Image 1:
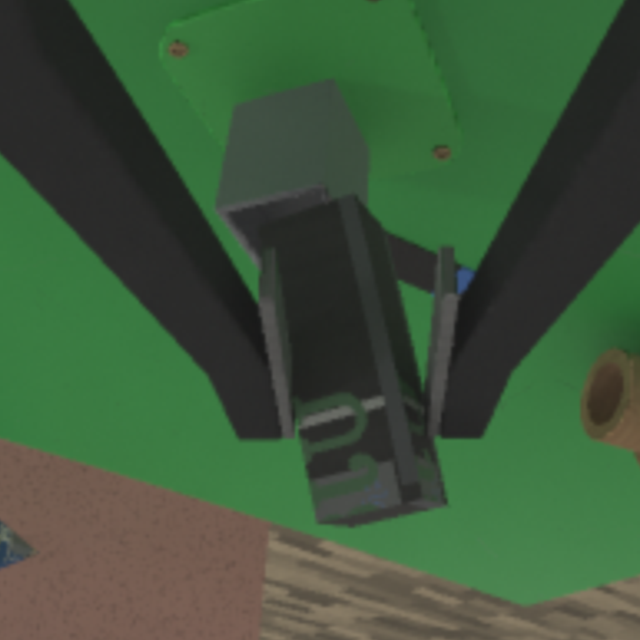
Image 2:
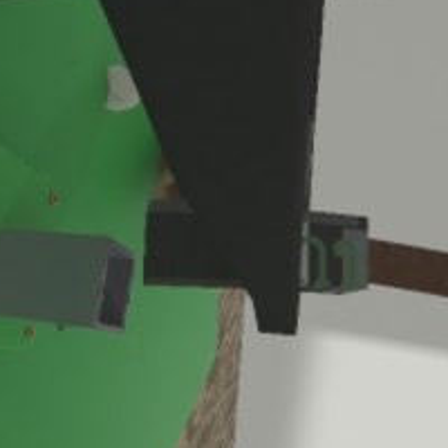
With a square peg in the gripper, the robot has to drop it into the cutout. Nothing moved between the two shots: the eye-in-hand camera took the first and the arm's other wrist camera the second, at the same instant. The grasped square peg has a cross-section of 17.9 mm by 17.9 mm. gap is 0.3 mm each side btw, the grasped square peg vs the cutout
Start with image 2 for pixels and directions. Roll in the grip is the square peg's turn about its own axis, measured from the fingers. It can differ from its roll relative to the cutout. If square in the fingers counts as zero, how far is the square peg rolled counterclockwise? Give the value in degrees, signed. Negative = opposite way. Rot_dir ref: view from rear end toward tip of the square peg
18
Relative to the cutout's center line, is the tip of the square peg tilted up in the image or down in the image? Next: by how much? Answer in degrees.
down, 5°
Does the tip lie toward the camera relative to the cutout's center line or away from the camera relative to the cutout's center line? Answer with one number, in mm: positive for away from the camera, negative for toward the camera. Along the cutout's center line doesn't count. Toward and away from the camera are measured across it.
-6.8
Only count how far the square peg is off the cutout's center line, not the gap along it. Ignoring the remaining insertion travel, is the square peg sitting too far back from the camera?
No.
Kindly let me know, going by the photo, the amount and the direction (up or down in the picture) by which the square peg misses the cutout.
Up, 11.6 mm
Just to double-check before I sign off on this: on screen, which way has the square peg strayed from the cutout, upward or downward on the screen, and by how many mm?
Upward, 11.6 mm
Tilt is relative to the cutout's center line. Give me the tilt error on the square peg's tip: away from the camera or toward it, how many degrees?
Toward the camera, 21°
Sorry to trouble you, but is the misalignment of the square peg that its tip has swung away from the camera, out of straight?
No
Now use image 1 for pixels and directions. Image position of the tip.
[323, 227]
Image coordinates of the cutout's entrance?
[291, 233]
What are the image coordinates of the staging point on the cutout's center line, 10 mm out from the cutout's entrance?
[286, 272]
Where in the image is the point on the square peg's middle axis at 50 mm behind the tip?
[381, 496]
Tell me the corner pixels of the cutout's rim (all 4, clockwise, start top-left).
[226, 214], [317, 192], [352, 253], [267, 270]
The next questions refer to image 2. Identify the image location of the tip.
[146, 244]
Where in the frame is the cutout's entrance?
[118, 288]
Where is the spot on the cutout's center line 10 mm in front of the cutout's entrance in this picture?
[155, 293]
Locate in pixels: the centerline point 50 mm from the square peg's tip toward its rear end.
[343, 256]
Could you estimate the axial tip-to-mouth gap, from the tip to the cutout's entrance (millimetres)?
8.3 mm
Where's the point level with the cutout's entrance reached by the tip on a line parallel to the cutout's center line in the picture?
[114, 241]
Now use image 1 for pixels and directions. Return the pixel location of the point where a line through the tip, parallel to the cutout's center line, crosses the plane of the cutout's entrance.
[326, 194]
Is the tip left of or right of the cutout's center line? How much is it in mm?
right, 5.8 mm
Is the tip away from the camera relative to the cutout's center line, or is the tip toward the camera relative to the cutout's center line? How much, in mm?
toward, 12.1 mm
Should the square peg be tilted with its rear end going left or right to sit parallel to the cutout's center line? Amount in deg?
left, 16°
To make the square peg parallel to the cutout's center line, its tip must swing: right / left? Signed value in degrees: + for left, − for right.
-16
